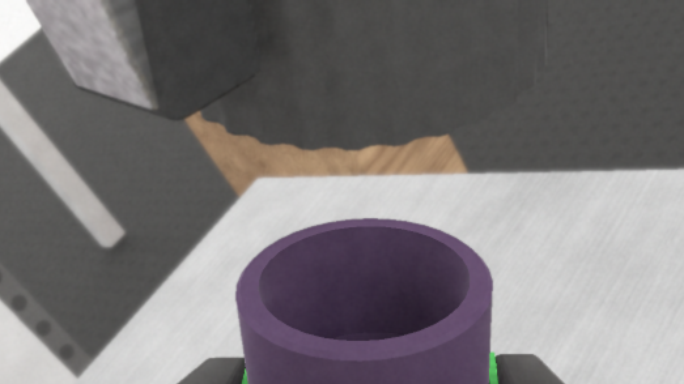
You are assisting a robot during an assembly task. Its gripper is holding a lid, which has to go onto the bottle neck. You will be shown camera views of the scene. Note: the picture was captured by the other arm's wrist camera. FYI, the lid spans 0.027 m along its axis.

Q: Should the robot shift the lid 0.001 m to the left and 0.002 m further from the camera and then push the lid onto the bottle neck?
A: Not yet. That move goes the wrong way. Tilt the lid's rear end 4 degrees to the right and 5 degrees further from the camera, pivoting on its leading end. Shift the lid 0.001 m to the left and 0.002 m nearer to the camera. Then slide it straight on.
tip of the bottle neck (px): (364, 278)
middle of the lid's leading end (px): (364, 56)
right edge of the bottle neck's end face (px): (487, 273)
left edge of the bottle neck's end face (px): (240, 283)
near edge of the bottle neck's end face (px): (367, 352)
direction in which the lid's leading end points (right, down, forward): [0.05, 0.74, 0.67]
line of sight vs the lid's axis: 65 degrees
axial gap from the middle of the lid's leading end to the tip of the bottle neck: 0.021 m
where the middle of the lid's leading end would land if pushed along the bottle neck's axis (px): (373, 268)
